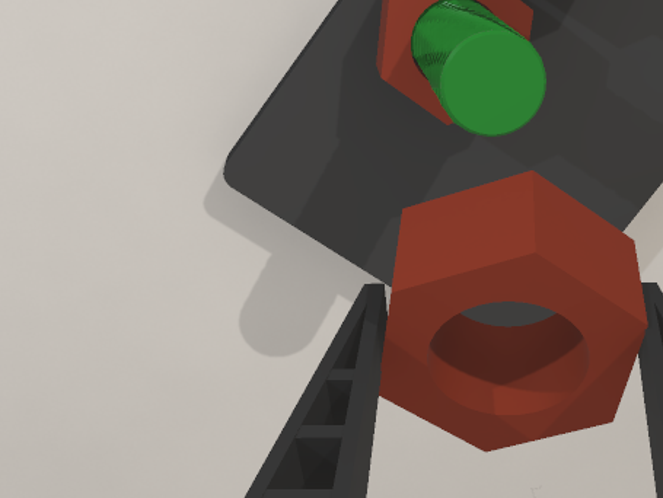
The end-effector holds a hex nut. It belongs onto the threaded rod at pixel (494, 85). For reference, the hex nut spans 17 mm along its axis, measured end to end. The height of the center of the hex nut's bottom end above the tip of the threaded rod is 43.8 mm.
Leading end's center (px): [508, 273]
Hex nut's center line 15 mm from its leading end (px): [508, 349]
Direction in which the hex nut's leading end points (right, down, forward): [0.00, -0.61, 0.79]
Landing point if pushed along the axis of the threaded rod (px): [462, 184]

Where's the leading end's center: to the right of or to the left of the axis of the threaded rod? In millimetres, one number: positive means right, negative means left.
-6.0

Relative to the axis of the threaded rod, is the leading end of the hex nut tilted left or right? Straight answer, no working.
Right

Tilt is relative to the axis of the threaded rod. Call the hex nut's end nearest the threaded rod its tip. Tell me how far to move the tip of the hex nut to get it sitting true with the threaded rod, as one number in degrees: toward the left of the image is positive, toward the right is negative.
10°

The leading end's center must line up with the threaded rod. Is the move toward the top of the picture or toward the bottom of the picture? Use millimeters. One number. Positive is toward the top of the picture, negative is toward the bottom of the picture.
18.1

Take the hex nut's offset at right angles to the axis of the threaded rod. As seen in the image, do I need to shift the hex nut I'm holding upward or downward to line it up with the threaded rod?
upward

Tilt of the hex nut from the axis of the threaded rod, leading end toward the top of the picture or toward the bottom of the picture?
Up

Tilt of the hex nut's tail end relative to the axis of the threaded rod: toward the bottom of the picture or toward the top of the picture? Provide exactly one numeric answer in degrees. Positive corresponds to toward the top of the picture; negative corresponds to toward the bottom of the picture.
-19
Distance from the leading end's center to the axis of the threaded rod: 19.1 mm
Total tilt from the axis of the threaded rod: 22°
